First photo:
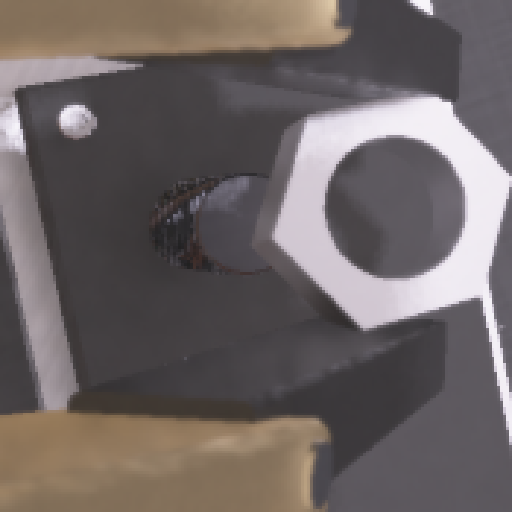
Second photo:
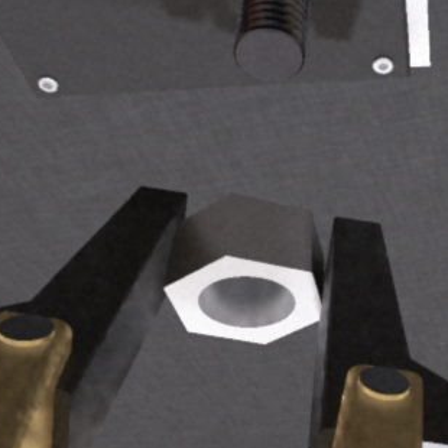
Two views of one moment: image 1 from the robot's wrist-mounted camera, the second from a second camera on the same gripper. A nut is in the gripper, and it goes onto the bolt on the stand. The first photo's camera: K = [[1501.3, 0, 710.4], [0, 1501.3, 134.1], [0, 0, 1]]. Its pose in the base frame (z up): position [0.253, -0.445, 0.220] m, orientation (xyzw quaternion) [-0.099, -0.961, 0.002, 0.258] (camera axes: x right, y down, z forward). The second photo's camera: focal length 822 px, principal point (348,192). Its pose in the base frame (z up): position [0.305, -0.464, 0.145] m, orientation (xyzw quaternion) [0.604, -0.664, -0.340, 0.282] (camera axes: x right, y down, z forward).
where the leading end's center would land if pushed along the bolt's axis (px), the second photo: (272,72)
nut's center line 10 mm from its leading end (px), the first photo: (396,207)
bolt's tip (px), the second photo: (268,57)
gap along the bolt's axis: 33.5 mm
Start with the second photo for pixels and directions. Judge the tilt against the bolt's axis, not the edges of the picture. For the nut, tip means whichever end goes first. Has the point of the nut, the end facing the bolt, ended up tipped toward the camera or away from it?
Away from it
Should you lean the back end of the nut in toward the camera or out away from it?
away
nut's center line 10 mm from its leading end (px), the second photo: (247,302)
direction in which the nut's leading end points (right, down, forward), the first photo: [-0.46, 0.12, 0.88]
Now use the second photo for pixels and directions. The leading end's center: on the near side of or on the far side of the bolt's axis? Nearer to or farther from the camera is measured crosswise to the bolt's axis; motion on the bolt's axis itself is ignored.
far side
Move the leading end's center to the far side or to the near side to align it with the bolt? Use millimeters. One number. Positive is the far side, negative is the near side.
-3.4
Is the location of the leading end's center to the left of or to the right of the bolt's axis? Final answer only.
right
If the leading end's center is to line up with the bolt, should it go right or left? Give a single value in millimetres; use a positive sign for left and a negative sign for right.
0.9
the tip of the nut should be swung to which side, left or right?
right
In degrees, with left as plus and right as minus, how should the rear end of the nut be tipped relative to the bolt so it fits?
+3.7°
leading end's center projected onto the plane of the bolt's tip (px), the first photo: (279,217)
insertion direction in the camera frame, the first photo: [-0.50, 0.05, 0.87]
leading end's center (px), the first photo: (367,215)
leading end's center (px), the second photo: (250,240)
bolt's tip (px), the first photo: (248,223)
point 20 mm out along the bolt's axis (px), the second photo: (256,151)
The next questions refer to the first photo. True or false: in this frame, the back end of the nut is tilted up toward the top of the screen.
True
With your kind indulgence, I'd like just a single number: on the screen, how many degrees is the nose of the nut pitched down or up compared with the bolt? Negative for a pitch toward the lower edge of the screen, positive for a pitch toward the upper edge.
-3.8°
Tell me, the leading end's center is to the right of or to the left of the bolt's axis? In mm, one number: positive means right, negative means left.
3.4
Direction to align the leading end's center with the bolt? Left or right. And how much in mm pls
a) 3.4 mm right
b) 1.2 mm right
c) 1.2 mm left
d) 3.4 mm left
d
